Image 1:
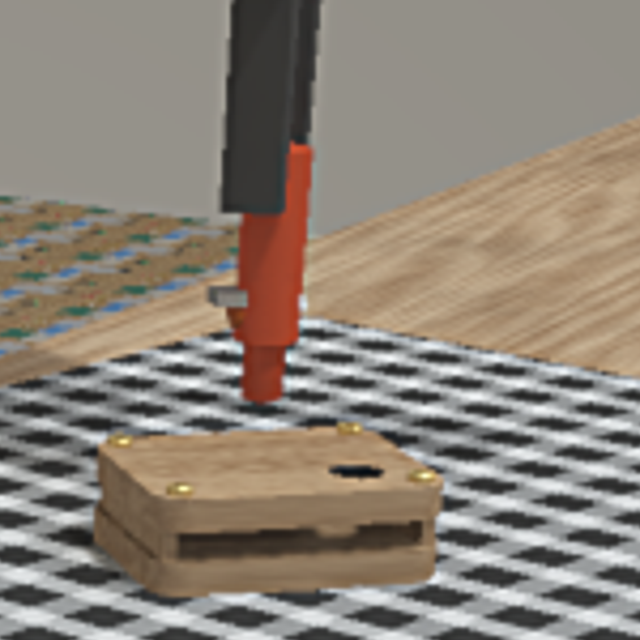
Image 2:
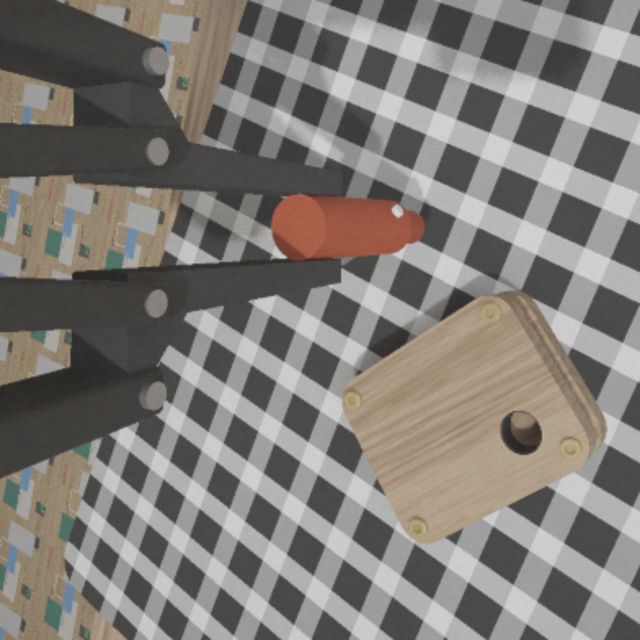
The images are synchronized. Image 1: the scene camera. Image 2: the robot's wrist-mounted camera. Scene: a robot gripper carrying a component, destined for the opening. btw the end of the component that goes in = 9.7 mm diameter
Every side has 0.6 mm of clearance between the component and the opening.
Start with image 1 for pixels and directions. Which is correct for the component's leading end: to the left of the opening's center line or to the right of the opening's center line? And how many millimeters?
22.0 mm left
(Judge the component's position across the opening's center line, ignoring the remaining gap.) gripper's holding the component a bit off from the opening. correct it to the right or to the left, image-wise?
to the right
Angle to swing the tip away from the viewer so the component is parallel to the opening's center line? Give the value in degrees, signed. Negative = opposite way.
0
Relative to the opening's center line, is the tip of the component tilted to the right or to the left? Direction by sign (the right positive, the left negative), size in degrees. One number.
0
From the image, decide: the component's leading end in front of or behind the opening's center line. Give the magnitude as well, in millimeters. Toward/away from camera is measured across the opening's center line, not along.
60.9 mm behind
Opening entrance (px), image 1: (356, 471)
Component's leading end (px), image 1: (261, 397)
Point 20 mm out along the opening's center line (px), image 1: (364, 378)
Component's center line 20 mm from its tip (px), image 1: (267, 311)
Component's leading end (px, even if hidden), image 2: (410, 227)
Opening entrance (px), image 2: (520, 432)
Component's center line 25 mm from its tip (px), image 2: (367, 227)
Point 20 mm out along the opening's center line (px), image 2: (494, 452)
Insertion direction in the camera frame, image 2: [0.47, 0.02, 0.88]
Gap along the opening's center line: 0.2 mm
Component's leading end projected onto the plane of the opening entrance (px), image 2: (410, 227)
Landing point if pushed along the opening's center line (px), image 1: (261, 398)
